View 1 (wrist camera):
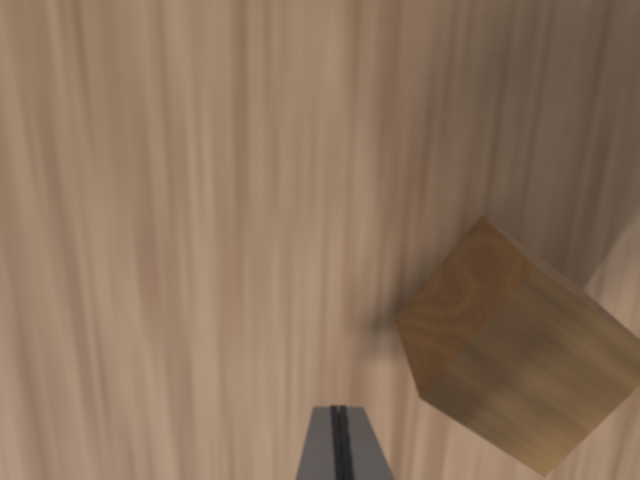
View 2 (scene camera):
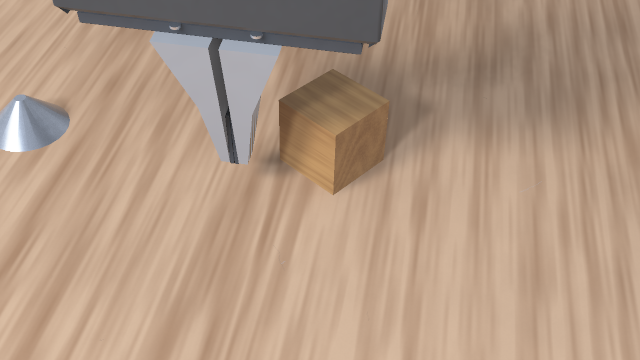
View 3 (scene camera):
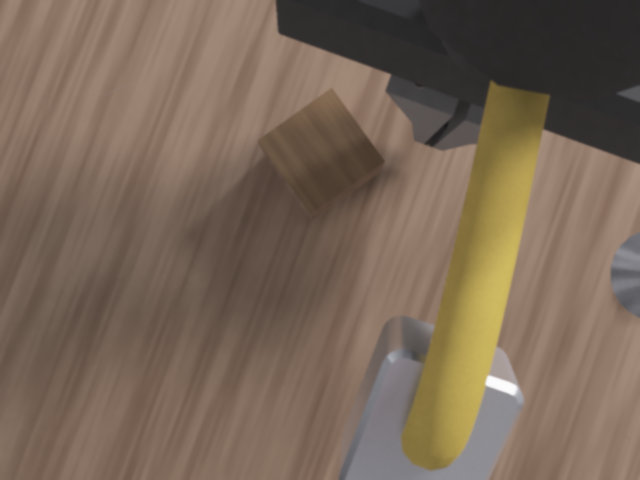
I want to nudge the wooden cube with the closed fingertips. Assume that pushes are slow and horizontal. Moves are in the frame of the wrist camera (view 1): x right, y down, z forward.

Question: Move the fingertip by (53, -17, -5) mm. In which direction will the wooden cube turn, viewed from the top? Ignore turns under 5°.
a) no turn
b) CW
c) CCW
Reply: c
